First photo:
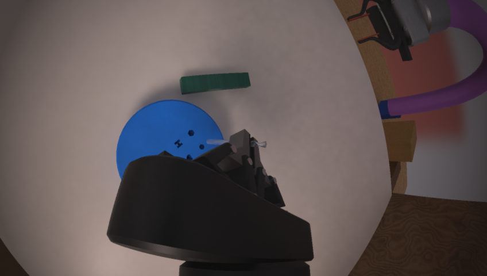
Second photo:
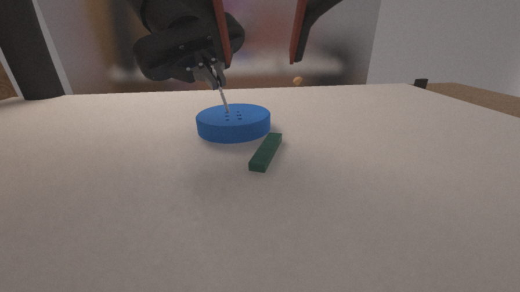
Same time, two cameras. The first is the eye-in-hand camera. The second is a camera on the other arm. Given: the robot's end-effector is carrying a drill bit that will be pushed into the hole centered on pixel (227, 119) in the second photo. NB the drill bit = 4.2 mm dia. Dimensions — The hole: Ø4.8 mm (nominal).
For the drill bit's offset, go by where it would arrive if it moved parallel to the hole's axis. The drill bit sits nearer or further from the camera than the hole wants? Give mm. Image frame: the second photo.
Nearer, 5 mm.
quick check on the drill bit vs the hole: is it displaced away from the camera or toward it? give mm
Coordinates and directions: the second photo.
toward the camera, 5 mm
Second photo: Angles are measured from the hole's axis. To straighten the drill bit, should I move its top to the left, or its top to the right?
Top to the right
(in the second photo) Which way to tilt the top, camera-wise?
Away from the camera.
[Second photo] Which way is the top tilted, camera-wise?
Toward the camera.
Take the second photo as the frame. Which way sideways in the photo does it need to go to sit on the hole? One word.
left
